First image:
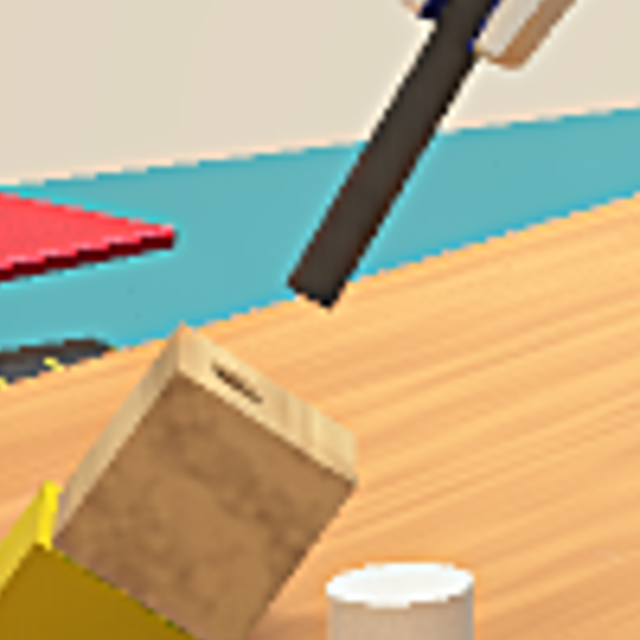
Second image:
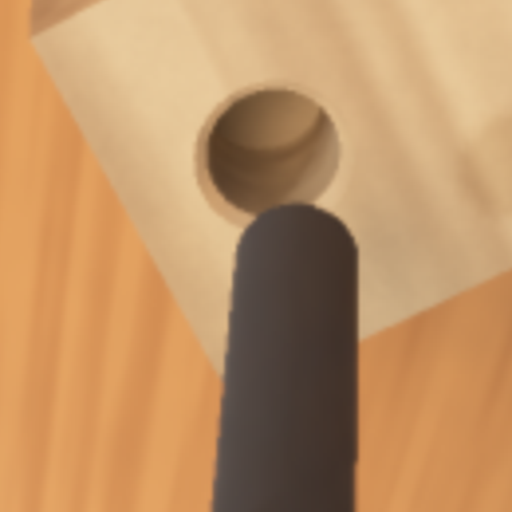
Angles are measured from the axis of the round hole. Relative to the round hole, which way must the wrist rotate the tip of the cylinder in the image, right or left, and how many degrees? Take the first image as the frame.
Left, 5.7 degrees
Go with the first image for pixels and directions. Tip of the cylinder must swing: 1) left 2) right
1
